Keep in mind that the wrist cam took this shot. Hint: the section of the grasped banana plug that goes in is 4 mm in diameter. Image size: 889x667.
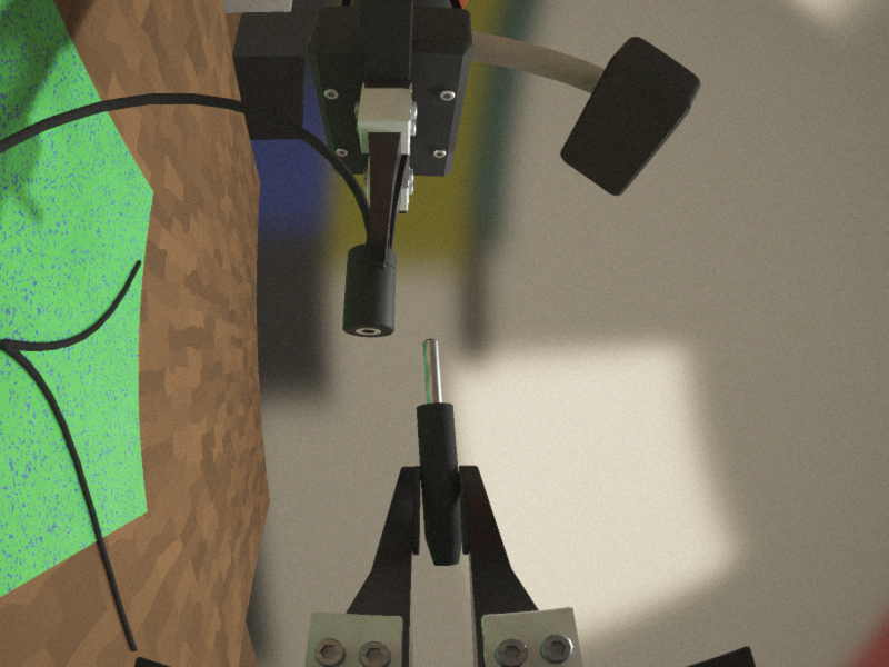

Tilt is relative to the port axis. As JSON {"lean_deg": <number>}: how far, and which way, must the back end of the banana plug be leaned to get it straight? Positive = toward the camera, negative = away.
{"lean_deg": -7}
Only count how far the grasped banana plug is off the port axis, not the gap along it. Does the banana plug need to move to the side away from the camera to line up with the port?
Yes
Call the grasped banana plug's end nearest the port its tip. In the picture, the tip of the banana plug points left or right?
left
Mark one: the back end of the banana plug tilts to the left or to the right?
right
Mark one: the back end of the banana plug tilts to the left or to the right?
right
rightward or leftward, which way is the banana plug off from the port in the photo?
rightward
